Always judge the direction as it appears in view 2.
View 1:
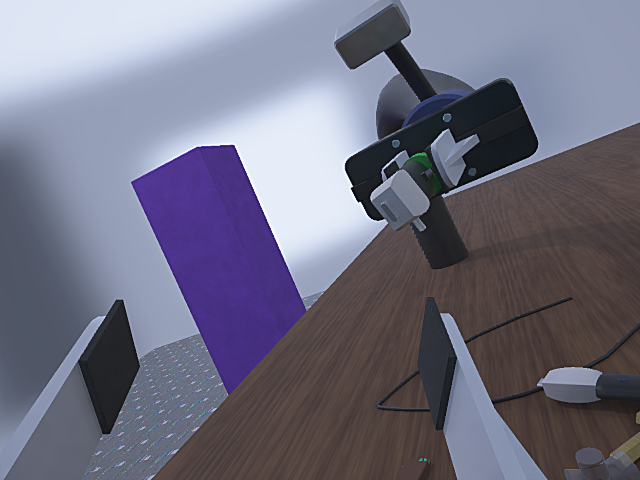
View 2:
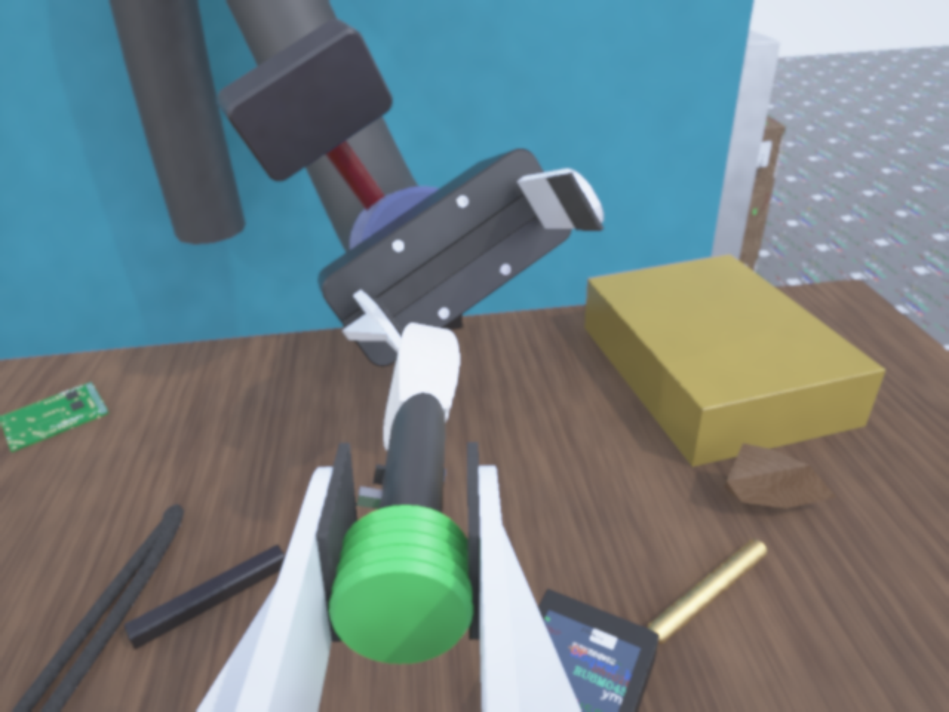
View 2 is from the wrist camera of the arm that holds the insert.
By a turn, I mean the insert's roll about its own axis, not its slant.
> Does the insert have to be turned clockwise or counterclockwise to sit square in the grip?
Counterclockwise
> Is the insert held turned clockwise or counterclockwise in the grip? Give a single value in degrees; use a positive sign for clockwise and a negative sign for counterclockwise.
13
